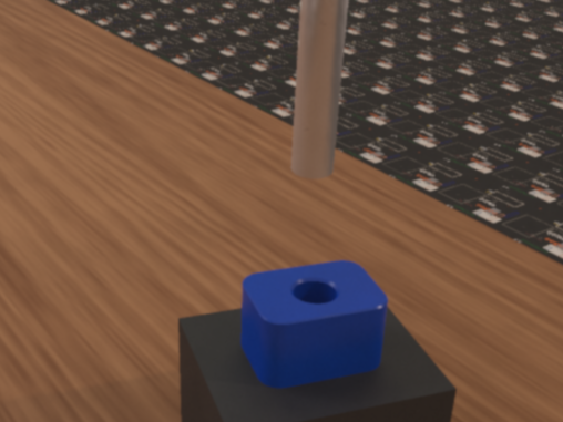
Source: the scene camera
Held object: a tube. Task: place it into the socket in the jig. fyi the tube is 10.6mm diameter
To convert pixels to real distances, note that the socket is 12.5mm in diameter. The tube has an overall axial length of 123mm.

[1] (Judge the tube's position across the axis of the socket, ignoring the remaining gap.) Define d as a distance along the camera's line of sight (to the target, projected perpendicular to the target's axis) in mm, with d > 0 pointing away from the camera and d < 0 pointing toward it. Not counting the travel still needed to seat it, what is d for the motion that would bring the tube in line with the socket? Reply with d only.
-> 7.7
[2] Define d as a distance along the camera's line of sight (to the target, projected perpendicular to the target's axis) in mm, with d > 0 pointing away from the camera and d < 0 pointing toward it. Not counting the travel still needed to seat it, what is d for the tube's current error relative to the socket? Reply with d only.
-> -7.7
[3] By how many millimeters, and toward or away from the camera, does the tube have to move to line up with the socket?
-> 7.7 mm away from the camera.
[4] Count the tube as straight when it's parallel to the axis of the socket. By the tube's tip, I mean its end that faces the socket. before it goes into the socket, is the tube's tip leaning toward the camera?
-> no
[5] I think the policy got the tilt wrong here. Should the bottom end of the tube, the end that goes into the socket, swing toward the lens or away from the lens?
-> toward
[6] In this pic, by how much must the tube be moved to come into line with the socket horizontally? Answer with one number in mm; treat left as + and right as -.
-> -2.9 mm
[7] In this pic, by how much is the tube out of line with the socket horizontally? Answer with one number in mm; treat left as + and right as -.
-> +2.9 mm
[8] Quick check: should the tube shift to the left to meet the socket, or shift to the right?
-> It should shift to the right.
